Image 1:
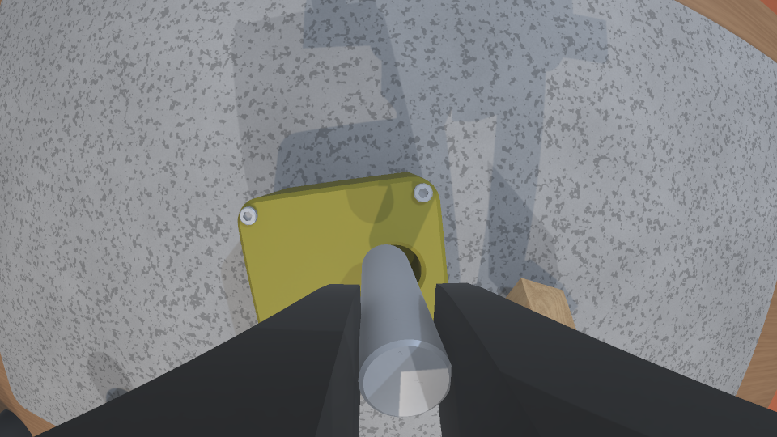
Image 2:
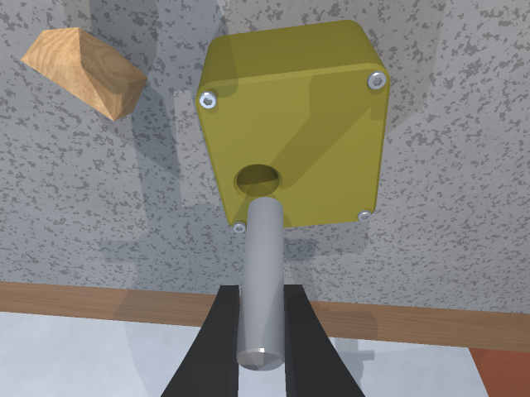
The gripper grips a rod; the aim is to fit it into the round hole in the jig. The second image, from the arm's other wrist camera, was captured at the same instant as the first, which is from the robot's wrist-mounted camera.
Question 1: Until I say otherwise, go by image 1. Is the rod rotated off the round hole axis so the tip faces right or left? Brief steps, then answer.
Tip at (385, 266)
50 mm back along its center line: (399, 343)
If it were straight, that would be at (387, 342)
The difference has a component of 11.8 px right
At about 5.57 px/mm, that's 11.8 / 5.57 = 2.1 mm
Its rear end leans asin(2.1 / 50) = 2° that way, so its tip points left
Answer: left
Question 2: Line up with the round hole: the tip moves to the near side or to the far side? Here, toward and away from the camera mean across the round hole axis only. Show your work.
Image 1: tip at (385, 266), round hole at (394, 272)
Image 2: tip at (265, 208), round hole at (258, 183)
Let g be the gap along the axis, d the offset away from image 1's camera, and s the offset to the right in image 1
s ≈ -2.8 mm
In image 1 it looks -1.9 mm out along the axis: 0.29 g + 0.96 d + 0.04 s = -1.9
In image 2 it looks 10.3 mm out along the axis: 0.65 g - 0.75 d + 0.05 s = 10.3
Solving: g = 10.3 mm, d = -5.0 mm
Answer: far side
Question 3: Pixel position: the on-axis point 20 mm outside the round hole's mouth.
(396, 292)
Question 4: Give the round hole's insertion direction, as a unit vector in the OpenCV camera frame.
[0.00, -0.16, 0.99]
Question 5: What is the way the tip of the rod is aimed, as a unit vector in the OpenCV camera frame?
[-0.04, -0.16, 0.99]
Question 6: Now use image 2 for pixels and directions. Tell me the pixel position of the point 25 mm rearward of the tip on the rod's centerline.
(263, 256)
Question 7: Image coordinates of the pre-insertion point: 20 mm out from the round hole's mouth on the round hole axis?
(258, 217)
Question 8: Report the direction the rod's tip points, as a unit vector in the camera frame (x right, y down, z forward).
[0.03, -0.68, 0.73]
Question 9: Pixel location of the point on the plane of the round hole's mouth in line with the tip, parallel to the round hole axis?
(265, 191)
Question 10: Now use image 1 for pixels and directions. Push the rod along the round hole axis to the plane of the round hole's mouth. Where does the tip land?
(385, 258)
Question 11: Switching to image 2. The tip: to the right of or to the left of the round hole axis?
right
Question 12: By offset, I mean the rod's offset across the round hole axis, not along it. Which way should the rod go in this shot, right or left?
It should go left.
